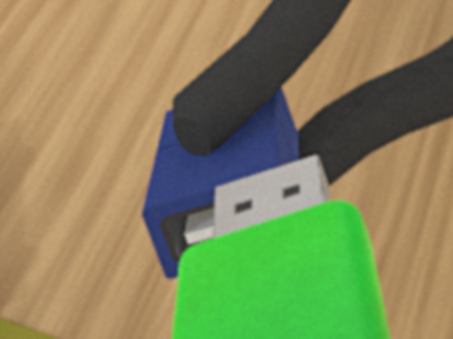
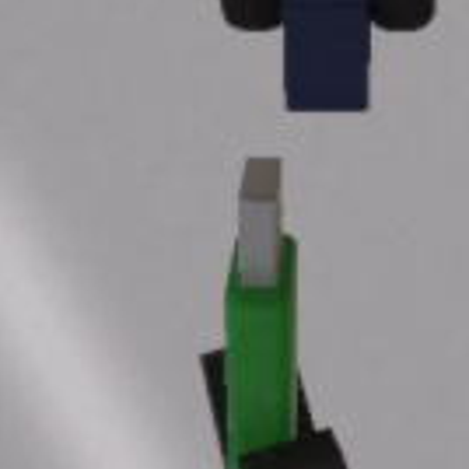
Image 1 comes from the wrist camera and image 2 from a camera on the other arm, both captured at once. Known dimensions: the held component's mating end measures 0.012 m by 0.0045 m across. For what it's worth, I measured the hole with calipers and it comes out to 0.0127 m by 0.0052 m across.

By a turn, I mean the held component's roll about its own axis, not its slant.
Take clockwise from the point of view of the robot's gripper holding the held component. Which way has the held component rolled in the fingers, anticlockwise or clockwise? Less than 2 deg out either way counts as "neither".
Anticlockwise

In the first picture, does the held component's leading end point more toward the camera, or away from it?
Away

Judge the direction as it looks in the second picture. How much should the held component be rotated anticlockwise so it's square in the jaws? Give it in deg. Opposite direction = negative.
18

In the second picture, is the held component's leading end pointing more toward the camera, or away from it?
Toward
